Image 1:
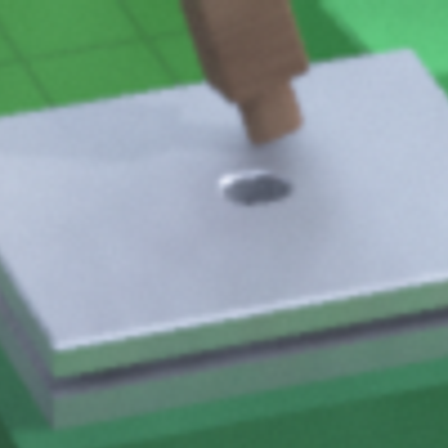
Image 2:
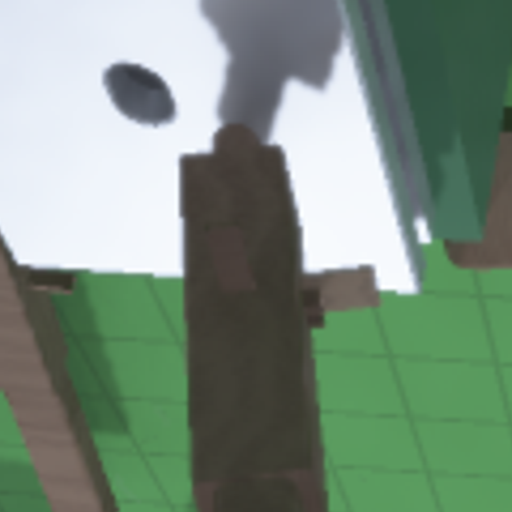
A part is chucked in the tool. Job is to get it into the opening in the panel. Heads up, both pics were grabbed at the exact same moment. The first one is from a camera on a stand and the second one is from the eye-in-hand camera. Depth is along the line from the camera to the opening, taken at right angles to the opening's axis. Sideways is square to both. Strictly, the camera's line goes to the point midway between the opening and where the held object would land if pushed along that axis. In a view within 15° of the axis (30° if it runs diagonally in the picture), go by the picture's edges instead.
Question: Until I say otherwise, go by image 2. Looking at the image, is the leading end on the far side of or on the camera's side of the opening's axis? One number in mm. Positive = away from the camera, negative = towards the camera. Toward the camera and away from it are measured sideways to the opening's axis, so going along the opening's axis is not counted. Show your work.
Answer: Image 2: leading end at [238, 152], opening at [140, 95]
Image 1: leading end at [276, 131], opening at [255, 187]
Let g be the gap along the axis, d the offset away from image 2's camera, and s the offset to the right in image 2
s ≈ 8.1 mm
In image 2 it looks 1.6 mm out along the axis: 0.79 g + 0.61 d - 0.02 s = 1.6
In image 1 it looks 1.7 mm across the axis (right is positive): 1.0 d + 0.02 s = 1.7
Solving: g = 1.0 mm, d = 1.5 mm
=> +1.5

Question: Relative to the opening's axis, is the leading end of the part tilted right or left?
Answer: Left

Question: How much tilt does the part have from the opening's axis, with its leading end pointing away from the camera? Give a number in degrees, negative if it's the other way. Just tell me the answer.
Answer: +20
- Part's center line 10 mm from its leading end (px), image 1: [244, 35]
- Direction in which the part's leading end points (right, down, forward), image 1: [0.28, 0.80, 0.53]
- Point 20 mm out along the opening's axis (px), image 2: [89, 307]
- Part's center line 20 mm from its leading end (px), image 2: [249, 310]
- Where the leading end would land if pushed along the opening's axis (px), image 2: [240, 142]
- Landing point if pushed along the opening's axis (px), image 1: [276, 141]

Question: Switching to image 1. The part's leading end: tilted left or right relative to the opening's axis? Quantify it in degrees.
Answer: 20 degrees right

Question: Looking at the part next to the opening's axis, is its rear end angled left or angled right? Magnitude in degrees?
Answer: 20 degrees left
